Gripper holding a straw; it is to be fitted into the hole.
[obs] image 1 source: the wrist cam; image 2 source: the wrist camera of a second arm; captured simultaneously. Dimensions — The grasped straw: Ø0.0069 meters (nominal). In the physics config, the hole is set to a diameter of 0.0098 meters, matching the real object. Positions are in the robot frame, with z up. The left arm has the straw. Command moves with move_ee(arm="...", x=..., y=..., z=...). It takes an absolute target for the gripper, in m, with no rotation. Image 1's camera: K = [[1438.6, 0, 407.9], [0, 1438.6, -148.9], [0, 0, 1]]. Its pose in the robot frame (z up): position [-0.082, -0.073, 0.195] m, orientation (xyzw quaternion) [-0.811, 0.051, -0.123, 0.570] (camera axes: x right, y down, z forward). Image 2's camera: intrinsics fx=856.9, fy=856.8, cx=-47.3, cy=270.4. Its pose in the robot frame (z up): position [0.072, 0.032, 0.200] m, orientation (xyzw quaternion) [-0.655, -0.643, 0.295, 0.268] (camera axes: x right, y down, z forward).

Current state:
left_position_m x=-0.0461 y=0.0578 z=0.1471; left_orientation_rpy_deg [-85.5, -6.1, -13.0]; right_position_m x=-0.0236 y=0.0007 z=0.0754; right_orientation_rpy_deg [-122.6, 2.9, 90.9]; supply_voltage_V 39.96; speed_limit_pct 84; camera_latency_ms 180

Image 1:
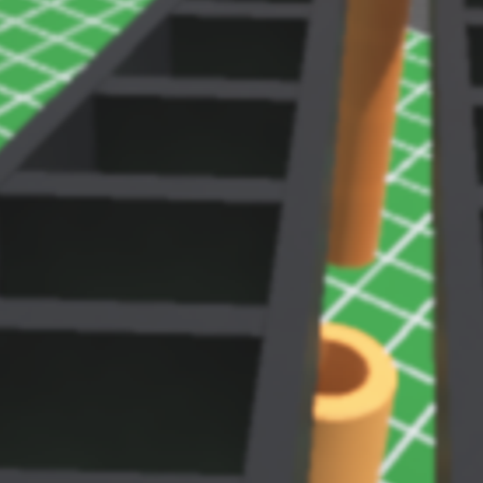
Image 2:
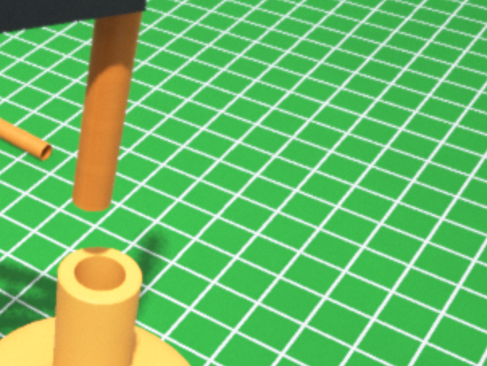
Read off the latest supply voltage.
39.96 V
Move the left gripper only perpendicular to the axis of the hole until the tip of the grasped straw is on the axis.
move_ee(arm="left", x=-0.0453, y=0.0604, z=0.1471)
